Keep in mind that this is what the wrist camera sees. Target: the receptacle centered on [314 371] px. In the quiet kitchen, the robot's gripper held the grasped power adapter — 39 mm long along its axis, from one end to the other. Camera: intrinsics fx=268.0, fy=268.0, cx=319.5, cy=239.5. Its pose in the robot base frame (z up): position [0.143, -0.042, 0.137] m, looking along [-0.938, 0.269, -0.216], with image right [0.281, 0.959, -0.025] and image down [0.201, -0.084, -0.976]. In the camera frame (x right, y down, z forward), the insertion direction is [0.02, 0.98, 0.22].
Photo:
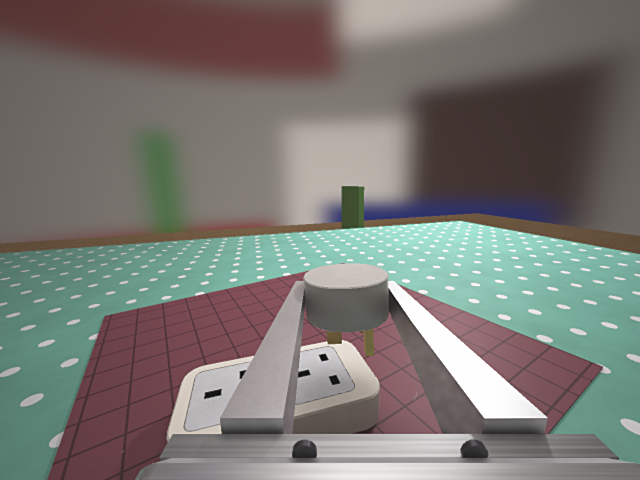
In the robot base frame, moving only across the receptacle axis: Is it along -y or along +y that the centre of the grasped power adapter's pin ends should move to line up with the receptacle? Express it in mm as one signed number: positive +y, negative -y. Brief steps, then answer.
Move right ≈ -20.2 mm, along [0.30, 0.95, 0.00]
Move farther from the camera ≈ 13.8 mm, along [-0.95, 0.30, 0.00]
y: -20.2 × 0.95 + 13.8 × 0.3 = -15.0 mm
Final answer: -15.0
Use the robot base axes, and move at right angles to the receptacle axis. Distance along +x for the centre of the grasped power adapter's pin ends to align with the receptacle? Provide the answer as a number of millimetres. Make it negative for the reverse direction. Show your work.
Move right ≈ -20.2 mm, along [0.30, 0.95, 0.00]
Move farther from the camera ≈ 13.8 mm, along [-0.95, 0.30, 0.00]
x: -20.2 × 0.3 + 13.8 × -0.95 = -19.2 mm
Final answer: -19.2
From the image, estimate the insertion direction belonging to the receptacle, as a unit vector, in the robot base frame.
[0.00, 0.00, -1.00]
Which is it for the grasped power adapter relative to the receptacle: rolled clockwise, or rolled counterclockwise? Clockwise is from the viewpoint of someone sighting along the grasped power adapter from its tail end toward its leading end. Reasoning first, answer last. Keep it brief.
Across its leading end, its midline runs from (327, 343) to (369, 340)
Matched to the receptacle, that would run from (328, 346) to (367, 337)
So it's rolled about 16° clockwise
Final answer: Clockwise
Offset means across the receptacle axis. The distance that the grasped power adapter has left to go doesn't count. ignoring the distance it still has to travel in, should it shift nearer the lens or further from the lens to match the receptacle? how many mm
further from the lens, 13.8 mm
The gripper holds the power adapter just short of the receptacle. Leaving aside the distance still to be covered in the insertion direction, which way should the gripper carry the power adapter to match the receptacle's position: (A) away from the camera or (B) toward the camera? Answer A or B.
A
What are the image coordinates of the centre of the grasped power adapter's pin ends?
(348, 342)
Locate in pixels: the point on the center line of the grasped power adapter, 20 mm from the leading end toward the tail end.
(346, 308)
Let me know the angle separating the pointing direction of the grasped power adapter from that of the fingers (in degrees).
93
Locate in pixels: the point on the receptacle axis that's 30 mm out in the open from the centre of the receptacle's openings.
(312, 327)
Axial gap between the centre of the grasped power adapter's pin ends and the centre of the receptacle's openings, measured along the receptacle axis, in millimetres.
29.4 mm
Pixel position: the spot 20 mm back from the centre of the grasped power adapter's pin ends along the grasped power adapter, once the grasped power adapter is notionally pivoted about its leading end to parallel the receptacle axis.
(348, 308)
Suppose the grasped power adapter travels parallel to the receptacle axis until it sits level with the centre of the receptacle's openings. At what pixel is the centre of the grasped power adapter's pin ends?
(348, 387)
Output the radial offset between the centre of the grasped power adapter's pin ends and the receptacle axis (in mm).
24.5
